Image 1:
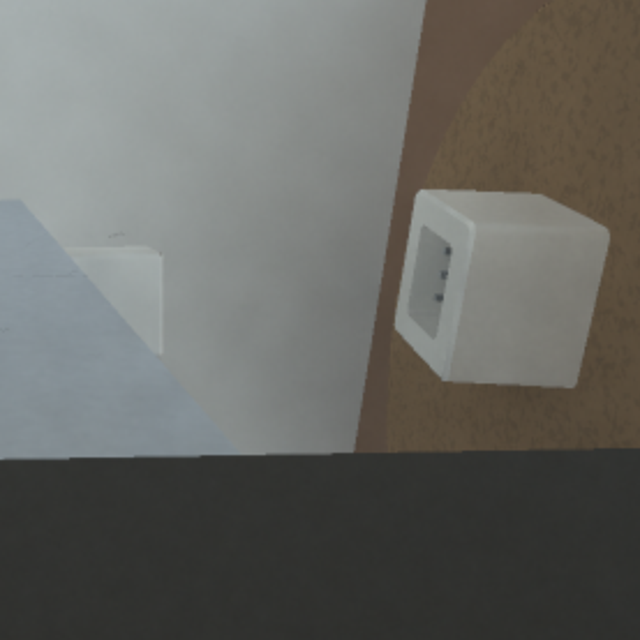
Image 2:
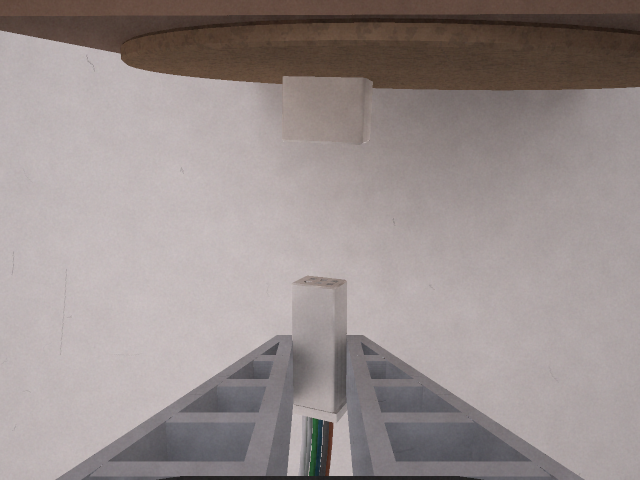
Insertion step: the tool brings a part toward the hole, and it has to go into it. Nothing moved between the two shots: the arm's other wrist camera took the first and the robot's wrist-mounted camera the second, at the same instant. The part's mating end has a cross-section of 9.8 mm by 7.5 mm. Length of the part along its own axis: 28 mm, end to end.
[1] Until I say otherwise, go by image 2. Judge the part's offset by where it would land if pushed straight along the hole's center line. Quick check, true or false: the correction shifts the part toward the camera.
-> False

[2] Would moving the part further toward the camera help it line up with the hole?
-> No

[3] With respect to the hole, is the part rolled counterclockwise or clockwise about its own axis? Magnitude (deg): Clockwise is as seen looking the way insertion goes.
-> Counterclockwise, 13°

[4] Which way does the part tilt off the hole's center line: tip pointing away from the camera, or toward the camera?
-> Away

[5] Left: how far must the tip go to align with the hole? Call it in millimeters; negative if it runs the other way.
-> -1

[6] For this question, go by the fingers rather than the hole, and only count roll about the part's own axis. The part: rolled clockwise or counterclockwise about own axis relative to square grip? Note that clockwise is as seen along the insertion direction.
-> Counterclockwise

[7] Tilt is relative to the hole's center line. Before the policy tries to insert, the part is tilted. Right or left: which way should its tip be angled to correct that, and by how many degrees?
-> Right, 2 degrees
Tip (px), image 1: (156, 300)
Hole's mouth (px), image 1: (428, 281)
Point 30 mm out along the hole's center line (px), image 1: (128, 267)
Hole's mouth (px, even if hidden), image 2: (327, 141)
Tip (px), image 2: (319, 281)
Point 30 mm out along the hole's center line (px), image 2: (322, 279)
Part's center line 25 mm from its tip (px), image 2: (319, 394)
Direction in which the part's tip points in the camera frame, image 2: [0.00, -0.99, -0.17]
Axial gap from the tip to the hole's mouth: 28 mm
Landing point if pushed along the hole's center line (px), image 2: (324, 143)
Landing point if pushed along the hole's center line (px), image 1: (457, 314)

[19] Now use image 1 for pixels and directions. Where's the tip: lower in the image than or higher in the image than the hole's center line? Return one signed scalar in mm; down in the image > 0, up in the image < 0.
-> +3

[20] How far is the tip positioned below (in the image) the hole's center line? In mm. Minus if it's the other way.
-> +3

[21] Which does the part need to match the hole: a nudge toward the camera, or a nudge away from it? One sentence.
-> It needs a nudge away from the camera.

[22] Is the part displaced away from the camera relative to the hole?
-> No
